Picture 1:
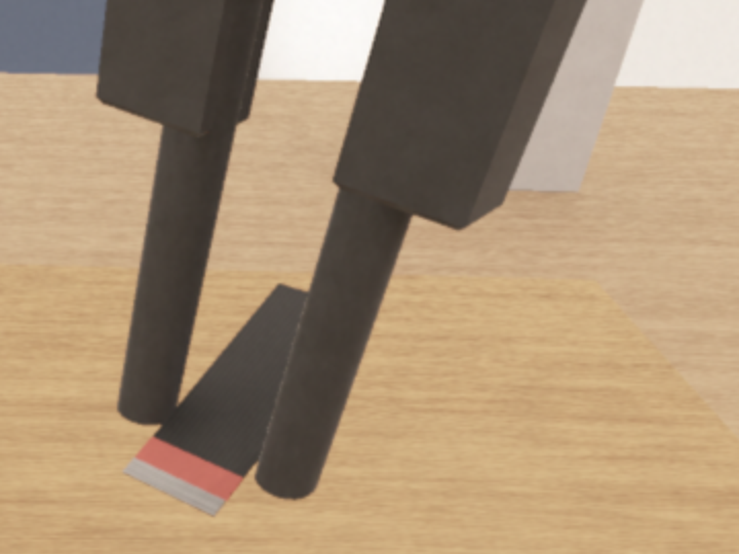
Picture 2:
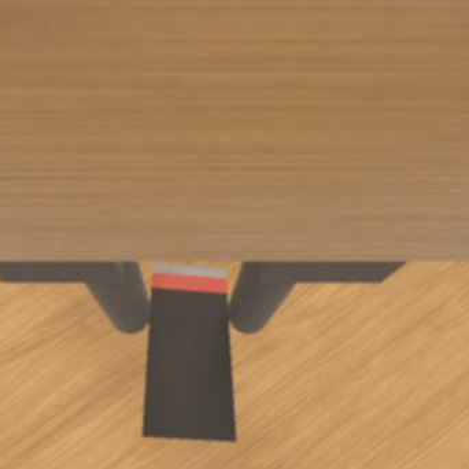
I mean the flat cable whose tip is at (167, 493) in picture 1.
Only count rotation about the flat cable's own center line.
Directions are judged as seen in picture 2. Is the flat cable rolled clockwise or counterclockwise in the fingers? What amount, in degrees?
6.5 deg clockwise
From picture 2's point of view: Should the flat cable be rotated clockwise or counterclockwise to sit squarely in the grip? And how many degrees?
6.5 deg counterclockwise
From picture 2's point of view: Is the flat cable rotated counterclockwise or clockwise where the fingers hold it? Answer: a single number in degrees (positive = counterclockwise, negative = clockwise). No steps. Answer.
-6.5
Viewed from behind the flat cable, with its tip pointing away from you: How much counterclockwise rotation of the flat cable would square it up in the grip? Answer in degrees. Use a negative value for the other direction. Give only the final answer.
6.5
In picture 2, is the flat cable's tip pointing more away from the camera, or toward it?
Away
